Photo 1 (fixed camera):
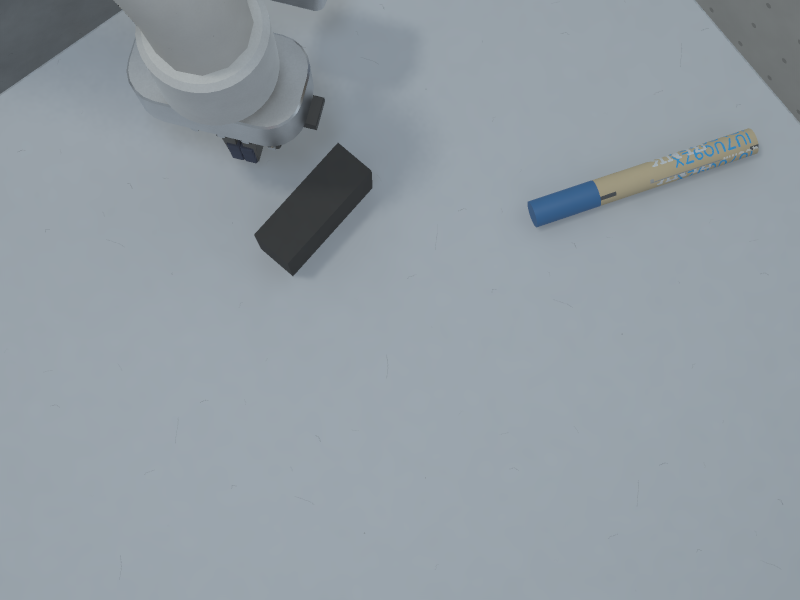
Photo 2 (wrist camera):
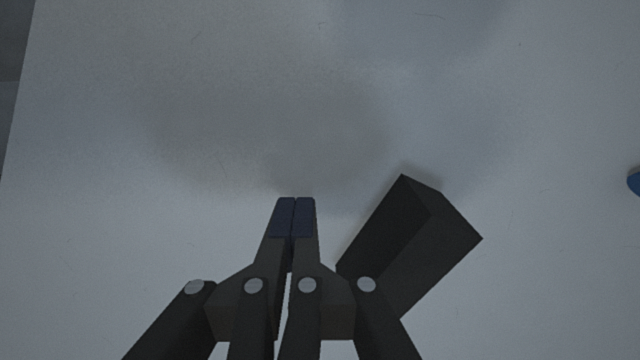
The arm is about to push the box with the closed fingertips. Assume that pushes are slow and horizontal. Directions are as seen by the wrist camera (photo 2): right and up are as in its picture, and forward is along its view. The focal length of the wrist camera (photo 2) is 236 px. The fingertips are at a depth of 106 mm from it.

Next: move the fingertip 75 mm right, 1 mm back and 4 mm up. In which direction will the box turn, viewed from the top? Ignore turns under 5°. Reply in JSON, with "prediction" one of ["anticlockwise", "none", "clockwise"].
{"prediction": "clockwise"}
